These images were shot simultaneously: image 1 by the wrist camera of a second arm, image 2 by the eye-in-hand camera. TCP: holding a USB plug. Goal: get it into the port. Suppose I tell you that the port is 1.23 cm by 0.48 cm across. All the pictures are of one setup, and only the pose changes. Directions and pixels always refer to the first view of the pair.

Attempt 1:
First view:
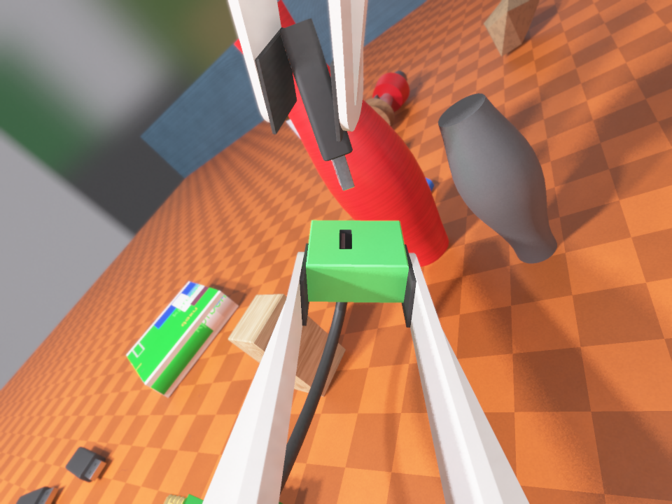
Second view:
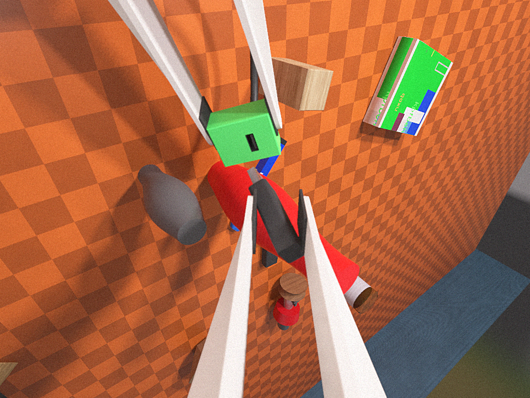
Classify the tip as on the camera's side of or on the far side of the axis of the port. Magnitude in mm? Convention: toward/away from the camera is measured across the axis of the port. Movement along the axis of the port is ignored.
Far side, 7.6 mm
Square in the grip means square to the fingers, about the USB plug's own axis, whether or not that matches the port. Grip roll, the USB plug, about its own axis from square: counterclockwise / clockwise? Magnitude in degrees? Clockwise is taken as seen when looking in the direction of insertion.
Counterclockwise, 25 deg
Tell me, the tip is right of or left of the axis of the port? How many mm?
Right, 0.1 mm
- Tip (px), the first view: (346, 184)
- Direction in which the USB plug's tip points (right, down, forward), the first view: [0.32, 0.85, 0.42]
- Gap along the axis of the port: 18.9 mm

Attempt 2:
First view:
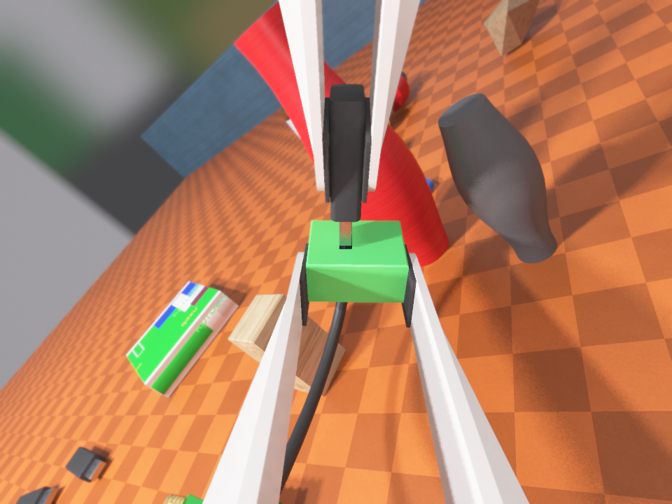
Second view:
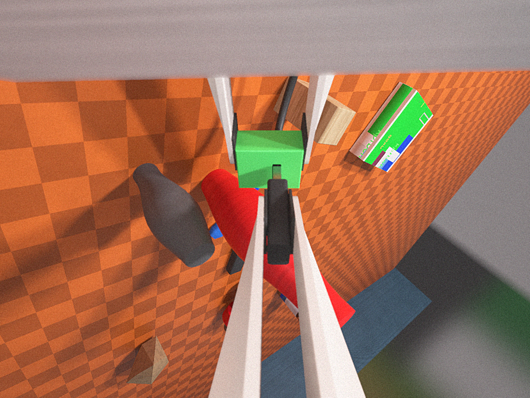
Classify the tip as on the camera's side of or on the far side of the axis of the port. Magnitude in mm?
Far side, 0.1 mm
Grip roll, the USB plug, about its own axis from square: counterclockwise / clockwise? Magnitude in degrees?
0 deg
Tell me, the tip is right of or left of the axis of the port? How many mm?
Left, 0.1 mm
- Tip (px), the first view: (345, 236)
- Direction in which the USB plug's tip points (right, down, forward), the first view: [0.01, 0.78, 0.63]
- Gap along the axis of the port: 1.2 mm

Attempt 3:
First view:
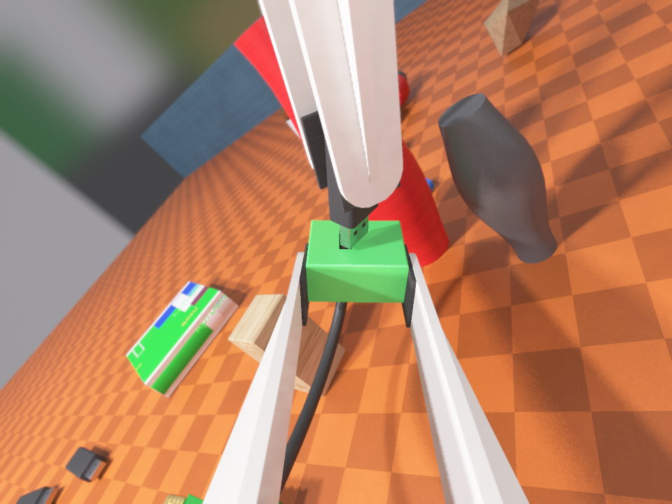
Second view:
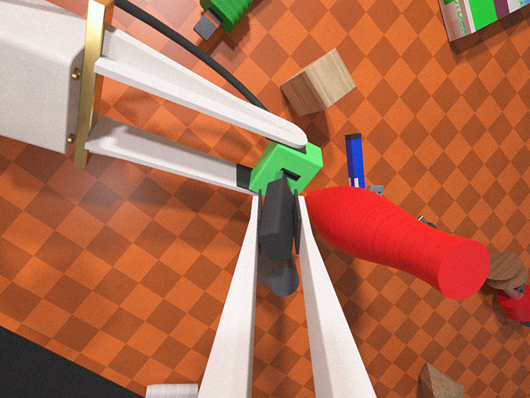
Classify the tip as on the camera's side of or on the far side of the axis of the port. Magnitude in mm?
Camera's side, 2.0 mm
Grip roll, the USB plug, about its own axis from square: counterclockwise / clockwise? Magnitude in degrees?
Counterclockwise, 26 deg
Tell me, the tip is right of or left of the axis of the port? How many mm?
Right, 3.4 mm
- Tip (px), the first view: (354, 238)
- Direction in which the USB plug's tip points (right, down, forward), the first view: [0.04, 0.72, 0.70]
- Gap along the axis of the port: 1.9 mm

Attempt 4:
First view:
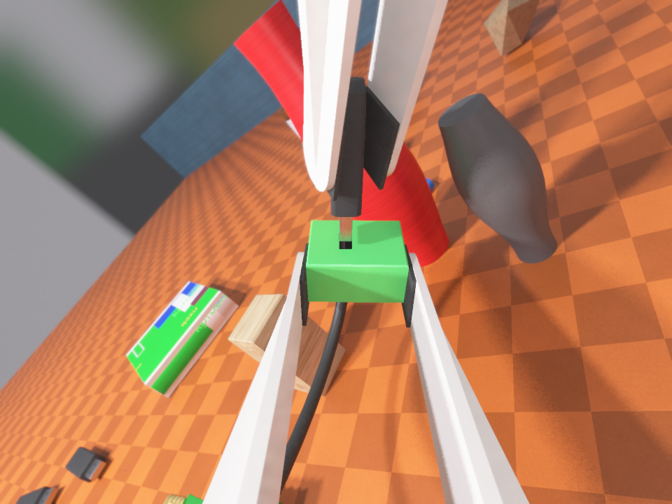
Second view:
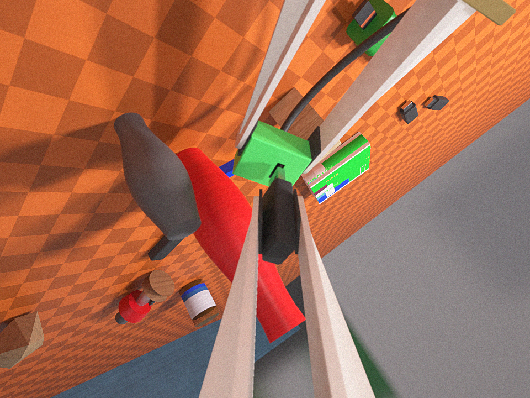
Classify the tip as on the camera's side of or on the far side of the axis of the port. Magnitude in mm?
0.0 mm
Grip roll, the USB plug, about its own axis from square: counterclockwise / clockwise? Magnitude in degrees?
Clockwise, 25 deg
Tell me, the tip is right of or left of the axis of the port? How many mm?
0.0 mm
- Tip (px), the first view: (345, 232)
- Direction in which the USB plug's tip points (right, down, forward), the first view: [0.01, 0.78, 0.63]
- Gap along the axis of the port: 3.3 mm

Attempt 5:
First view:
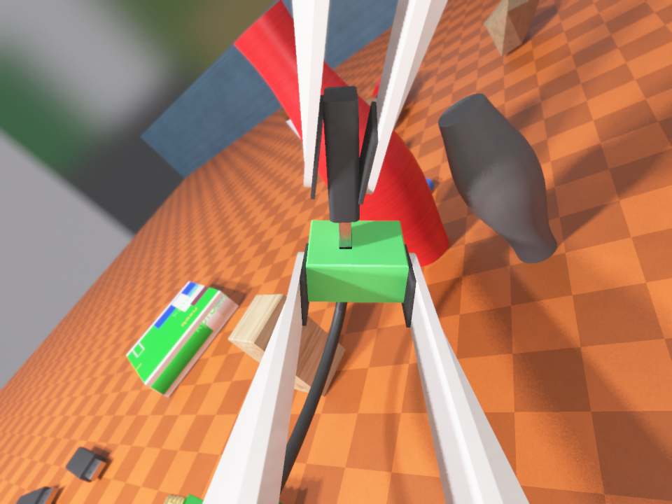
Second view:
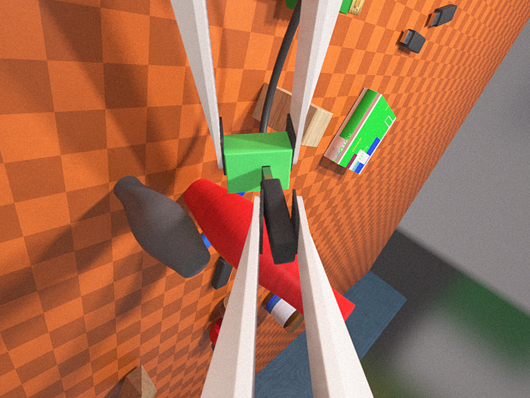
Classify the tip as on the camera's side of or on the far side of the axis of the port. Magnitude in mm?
0.0 mm
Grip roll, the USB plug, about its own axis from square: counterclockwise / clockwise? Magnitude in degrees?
0 deg
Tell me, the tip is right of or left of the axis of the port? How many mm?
0.0 mm
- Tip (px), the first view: (345, 238)
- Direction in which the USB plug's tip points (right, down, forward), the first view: [0.05, 0.80, 0.60]
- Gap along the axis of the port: 0.5 mm
